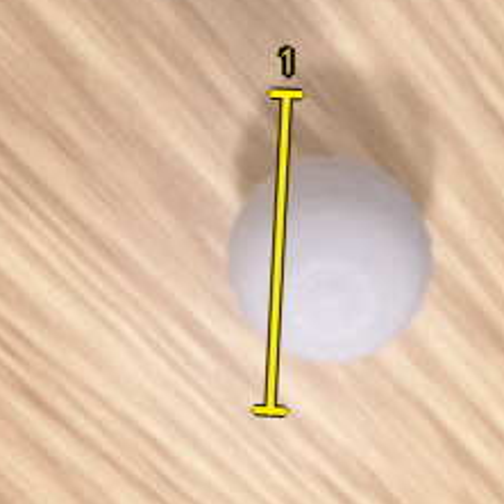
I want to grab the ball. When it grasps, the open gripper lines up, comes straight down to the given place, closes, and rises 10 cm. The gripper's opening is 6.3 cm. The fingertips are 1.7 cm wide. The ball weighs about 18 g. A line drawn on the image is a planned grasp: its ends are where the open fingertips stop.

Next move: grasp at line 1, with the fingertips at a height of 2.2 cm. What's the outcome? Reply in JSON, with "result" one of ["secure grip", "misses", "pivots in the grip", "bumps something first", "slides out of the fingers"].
{"result": "secure grip"}
